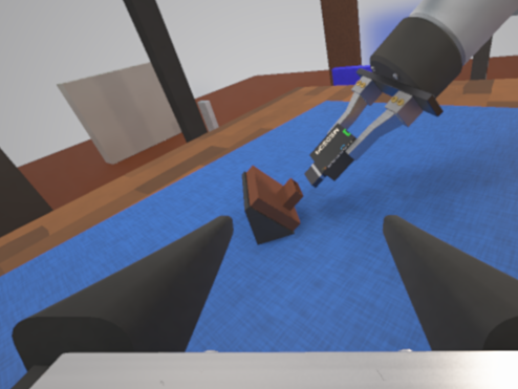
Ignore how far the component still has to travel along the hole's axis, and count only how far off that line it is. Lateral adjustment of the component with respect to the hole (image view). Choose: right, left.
Left
